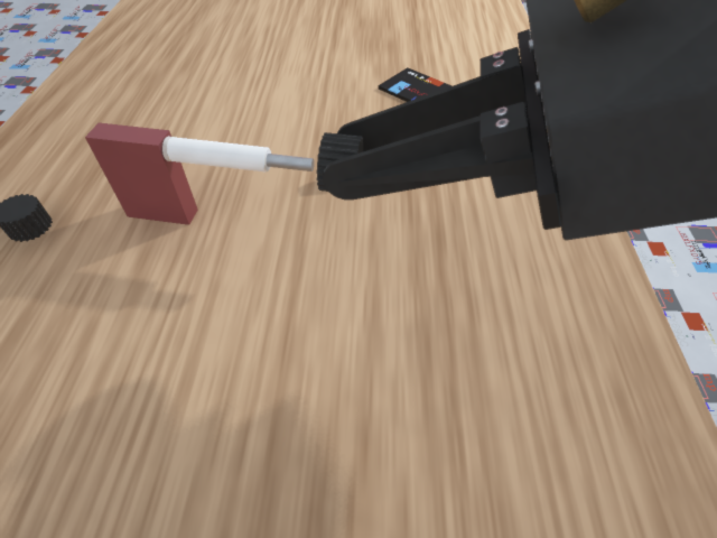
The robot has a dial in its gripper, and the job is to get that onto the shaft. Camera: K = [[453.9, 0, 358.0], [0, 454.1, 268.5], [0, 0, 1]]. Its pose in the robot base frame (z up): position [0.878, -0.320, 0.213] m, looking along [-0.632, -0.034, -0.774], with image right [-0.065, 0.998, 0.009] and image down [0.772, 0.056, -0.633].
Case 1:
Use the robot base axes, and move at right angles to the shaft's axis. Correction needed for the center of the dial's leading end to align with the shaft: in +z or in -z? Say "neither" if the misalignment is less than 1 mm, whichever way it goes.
-z
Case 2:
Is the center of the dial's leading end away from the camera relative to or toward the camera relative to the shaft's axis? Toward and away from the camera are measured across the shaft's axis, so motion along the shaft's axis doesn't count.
toward
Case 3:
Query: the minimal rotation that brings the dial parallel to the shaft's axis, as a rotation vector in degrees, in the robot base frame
[0, 0, 0]
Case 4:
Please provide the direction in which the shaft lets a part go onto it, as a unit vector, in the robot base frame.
[-0.10, -1.00, 0.00]
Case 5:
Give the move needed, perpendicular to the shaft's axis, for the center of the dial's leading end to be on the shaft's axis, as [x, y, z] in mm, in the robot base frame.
[-33.9, 3.4, -30.1]
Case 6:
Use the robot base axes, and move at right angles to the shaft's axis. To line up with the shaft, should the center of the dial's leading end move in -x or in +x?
-x
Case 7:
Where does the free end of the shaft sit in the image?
(312, 165)
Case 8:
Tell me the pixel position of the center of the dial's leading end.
(322, 161)
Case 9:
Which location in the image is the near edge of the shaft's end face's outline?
(311, 164)
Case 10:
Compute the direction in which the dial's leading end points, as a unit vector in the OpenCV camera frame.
[-0.99, -0.14, 0.09]
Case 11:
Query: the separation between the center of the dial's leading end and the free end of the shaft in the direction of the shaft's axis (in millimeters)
15.4 mm
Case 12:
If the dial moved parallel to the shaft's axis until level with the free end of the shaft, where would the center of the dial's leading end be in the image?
(293, 158)
